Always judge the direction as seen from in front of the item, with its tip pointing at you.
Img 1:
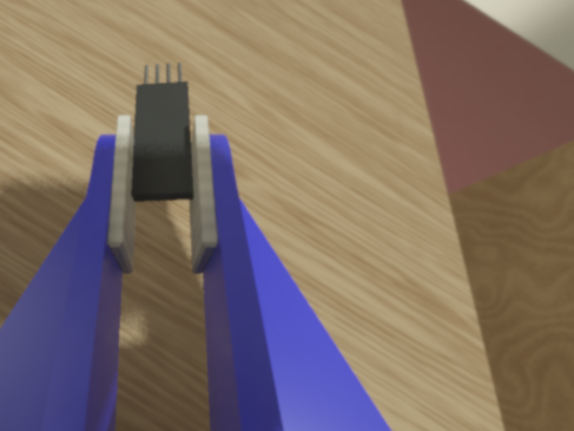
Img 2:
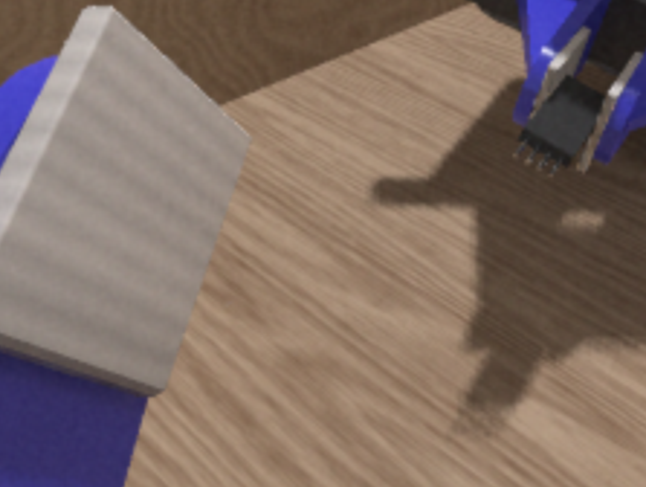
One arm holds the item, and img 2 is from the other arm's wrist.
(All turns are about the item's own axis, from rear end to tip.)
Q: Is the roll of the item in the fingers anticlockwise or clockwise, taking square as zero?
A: Clockwise
